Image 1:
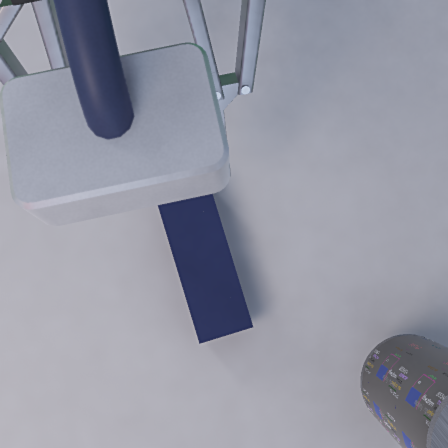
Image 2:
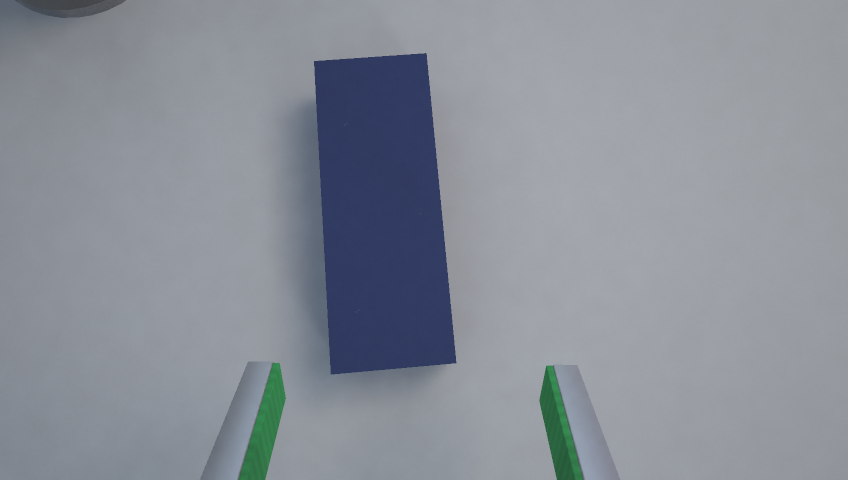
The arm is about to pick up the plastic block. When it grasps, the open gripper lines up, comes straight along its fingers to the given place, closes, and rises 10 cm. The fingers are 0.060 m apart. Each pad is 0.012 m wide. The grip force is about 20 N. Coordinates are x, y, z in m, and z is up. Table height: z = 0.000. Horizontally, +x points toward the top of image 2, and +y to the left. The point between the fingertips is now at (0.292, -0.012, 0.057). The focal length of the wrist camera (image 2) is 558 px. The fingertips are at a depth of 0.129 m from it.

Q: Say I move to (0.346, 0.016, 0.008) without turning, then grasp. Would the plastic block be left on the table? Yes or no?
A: Yes
